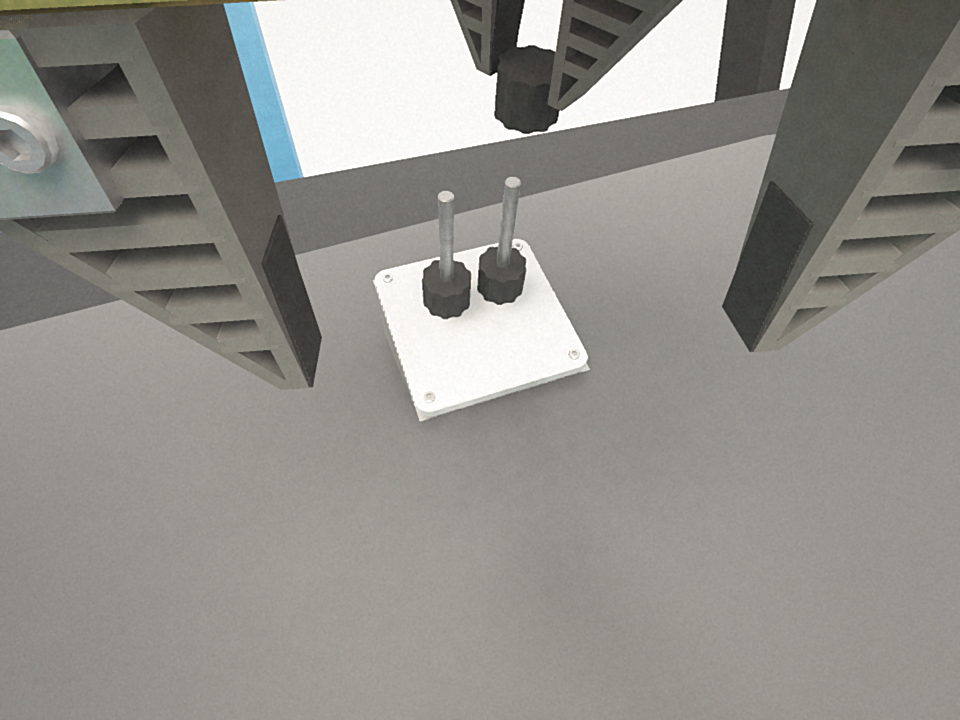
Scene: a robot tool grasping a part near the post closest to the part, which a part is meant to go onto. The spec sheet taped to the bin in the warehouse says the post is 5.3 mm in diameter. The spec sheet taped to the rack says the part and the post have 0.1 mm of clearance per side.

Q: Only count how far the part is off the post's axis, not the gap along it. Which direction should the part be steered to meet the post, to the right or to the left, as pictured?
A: It should be steered to the left.

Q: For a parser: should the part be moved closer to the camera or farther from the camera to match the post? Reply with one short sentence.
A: It should be moved closer to the camera.

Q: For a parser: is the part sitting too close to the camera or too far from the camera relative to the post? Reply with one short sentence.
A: It is too far from the camera.
